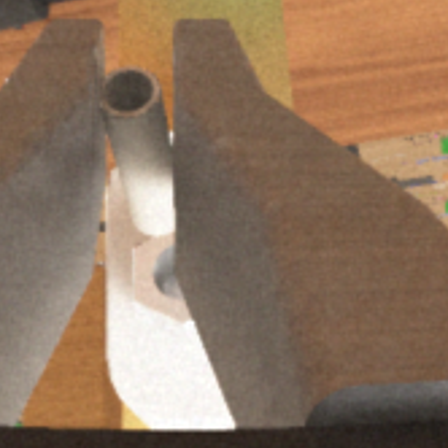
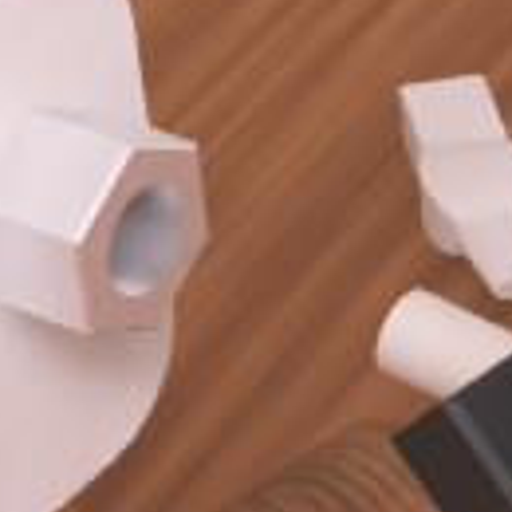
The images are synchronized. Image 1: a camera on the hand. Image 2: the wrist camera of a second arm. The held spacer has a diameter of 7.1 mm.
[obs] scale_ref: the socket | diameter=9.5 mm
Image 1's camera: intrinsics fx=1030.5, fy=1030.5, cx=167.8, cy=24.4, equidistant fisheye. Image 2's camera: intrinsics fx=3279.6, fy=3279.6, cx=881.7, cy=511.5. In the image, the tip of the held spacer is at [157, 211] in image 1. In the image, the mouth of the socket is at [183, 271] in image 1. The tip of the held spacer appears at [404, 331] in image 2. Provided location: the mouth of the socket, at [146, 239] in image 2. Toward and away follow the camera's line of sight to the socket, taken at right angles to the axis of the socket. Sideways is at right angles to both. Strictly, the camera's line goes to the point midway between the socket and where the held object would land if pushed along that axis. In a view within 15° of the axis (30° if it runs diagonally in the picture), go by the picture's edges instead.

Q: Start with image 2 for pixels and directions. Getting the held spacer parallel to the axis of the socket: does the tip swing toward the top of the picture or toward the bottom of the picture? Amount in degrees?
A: 6° down
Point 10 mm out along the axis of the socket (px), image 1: [173, 248]
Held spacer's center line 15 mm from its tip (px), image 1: [143, 153]
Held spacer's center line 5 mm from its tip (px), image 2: [456, 356]
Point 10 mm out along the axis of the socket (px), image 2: [247, 276]
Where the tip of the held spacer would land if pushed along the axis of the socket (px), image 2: [145, 237]
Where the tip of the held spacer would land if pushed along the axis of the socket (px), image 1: [183, 272]
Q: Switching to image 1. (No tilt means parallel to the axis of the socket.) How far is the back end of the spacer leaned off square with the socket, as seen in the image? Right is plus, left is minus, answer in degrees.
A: 4°
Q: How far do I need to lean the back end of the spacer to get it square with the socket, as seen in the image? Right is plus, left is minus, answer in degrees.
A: -4°
